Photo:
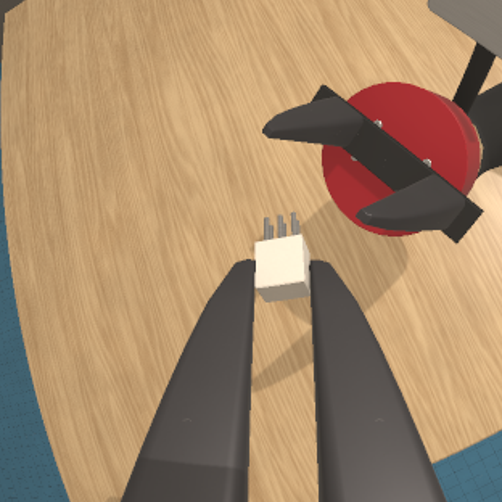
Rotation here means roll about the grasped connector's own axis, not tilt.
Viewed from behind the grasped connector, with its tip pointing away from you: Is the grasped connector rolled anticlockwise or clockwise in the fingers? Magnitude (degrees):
16° anticlockwise
